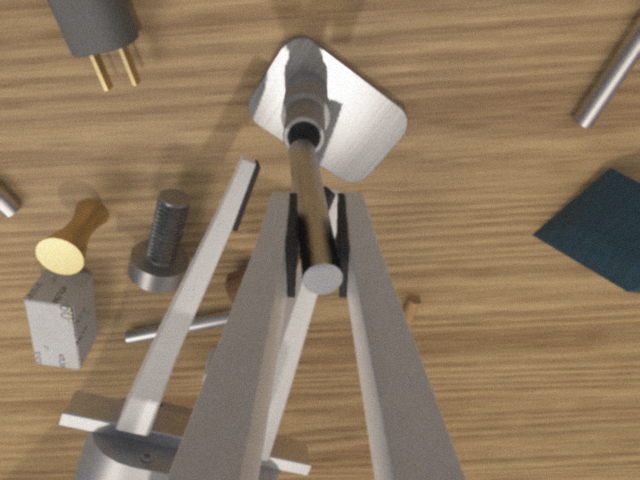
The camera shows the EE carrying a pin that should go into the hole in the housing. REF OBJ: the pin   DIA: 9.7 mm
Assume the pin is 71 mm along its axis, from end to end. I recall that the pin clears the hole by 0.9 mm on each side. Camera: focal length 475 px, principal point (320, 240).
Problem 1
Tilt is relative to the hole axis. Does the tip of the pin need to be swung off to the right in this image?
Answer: Yes.
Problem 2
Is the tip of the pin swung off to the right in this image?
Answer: No.
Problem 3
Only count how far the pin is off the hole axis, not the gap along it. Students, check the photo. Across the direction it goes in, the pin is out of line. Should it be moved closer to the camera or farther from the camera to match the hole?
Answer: Closer
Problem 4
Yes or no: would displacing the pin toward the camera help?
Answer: Yes
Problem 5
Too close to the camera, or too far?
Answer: Too far.
